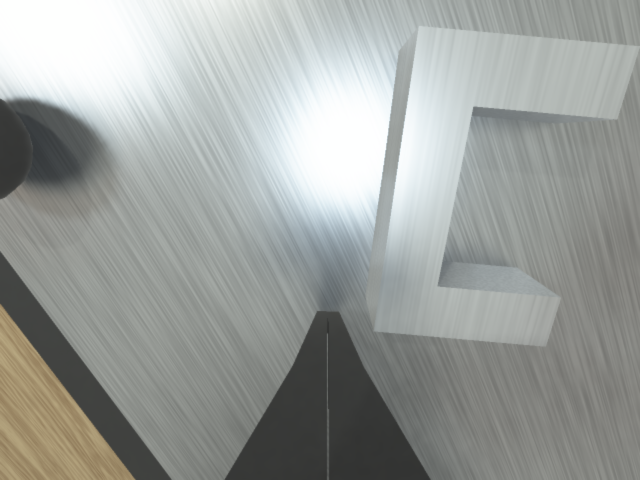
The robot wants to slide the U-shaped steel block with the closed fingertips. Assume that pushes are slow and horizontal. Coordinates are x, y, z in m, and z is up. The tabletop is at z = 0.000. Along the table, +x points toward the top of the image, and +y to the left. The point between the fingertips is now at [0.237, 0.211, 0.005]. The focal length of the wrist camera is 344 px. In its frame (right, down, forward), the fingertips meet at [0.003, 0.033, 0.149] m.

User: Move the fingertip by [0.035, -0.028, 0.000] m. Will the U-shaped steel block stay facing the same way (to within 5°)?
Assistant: No.

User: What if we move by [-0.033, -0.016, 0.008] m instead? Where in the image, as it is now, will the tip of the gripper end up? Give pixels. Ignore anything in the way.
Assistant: [363, 394]

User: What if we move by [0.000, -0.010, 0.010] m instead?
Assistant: [352, 329]

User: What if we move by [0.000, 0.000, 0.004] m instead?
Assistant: [327, 322]

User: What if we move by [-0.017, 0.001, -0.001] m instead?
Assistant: [325, 349]

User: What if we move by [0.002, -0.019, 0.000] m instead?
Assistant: [371, 312]
